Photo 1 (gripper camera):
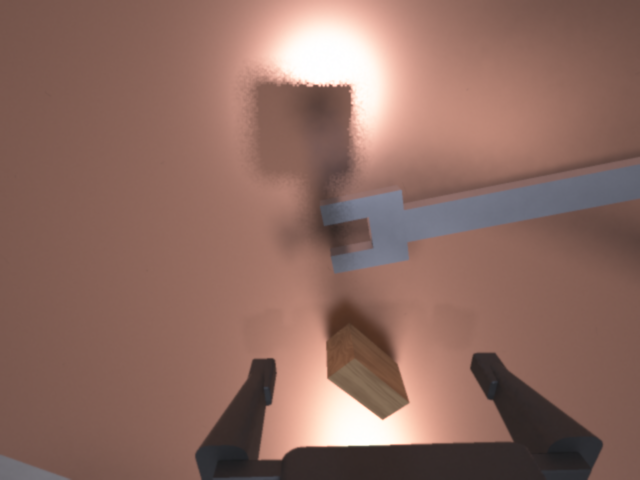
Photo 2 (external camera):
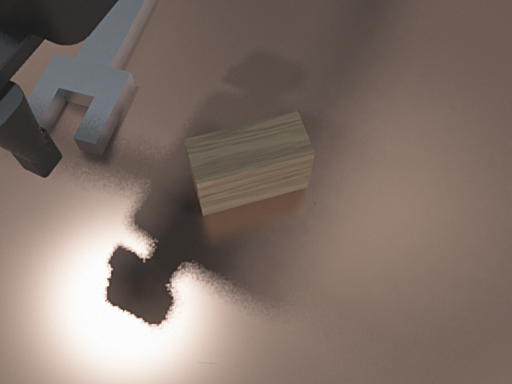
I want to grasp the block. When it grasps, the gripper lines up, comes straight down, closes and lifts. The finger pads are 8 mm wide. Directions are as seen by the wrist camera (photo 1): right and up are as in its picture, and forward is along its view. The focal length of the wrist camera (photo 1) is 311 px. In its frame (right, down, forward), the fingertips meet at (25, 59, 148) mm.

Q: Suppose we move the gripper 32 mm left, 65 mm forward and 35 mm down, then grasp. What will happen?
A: A finger hits the block on the way in.

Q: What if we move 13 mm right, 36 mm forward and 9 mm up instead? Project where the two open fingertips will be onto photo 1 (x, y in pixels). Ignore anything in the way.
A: (306, 327) and (462, 322)
